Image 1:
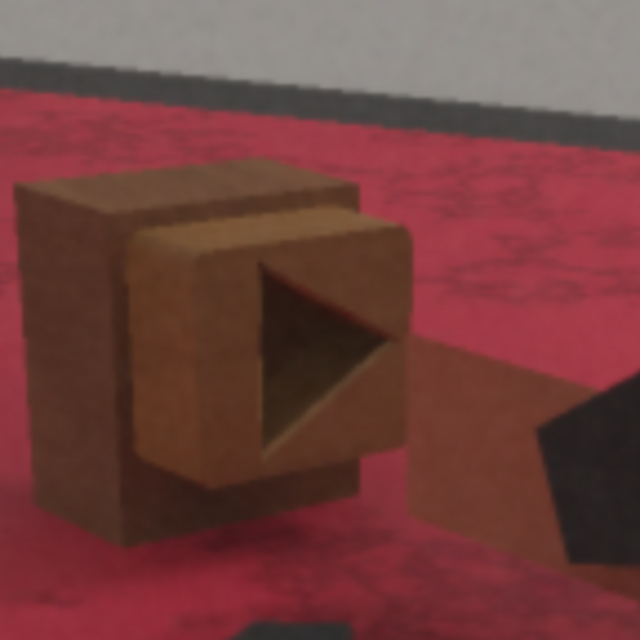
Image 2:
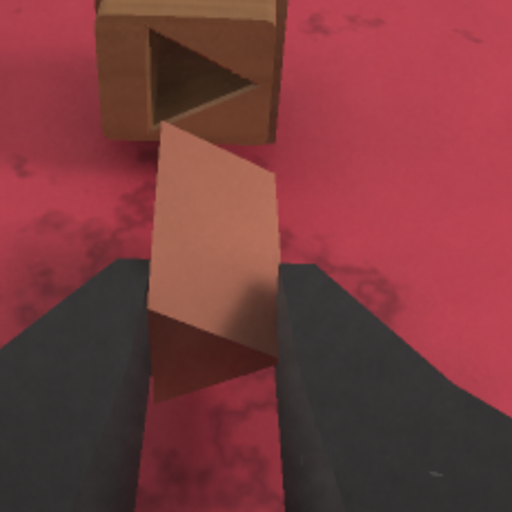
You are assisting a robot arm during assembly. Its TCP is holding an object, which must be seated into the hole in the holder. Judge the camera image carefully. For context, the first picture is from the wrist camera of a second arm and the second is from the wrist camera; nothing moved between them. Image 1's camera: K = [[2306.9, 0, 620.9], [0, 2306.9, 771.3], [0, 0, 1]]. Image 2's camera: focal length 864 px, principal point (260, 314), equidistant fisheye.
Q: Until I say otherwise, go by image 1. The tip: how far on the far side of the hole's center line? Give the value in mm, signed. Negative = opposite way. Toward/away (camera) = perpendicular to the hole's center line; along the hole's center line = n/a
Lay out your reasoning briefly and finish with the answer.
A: Image 1: tip at (447, 416), hole at (307, 355)
Image 2: tip at (200, 172), hole at (184, 82)
Let g be the gap along the axis, d the offset away from image 1's camera, and s the offset downward in image 1
s ≈ 1.3 mm
In image 1 it looks 18.1 mm out along the axis: 0.62 g + 0.78 d = 18.1
In image 2 it looks 4.8 mm across the axis (right is positive): 0.95 d - 0.31 s = 4.8
Solving: g = 22.3 mm, d = 5.5 mm
=> 5.5
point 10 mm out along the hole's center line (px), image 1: (356, 372)
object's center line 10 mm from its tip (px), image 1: (503, 434)
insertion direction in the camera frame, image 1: [-0.69, -0.33, 0.65]
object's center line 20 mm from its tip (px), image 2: (198, 255)
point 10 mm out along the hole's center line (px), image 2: (180, 113)
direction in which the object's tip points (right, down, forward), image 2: [-0.03, -0.77, 0.64]
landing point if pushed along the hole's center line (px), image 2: (207, 97)
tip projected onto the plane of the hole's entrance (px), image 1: (336, 376)
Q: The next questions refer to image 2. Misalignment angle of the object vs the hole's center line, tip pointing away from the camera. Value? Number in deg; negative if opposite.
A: 0
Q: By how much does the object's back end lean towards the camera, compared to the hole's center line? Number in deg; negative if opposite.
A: 0
